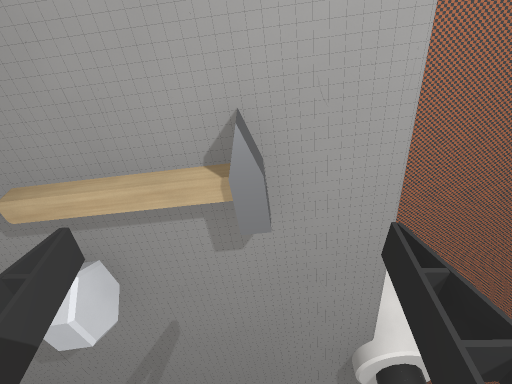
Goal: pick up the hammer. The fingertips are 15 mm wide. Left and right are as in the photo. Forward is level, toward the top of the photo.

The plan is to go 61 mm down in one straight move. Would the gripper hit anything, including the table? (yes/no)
no
